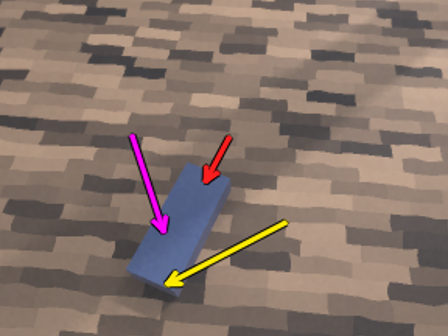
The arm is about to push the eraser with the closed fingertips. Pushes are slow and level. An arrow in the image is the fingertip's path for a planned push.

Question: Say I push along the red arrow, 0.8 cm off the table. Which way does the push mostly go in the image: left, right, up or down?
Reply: down

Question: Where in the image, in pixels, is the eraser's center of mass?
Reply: (182, 226)

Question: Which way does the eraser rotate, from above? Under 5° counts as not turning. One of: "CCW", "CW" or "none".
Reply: none
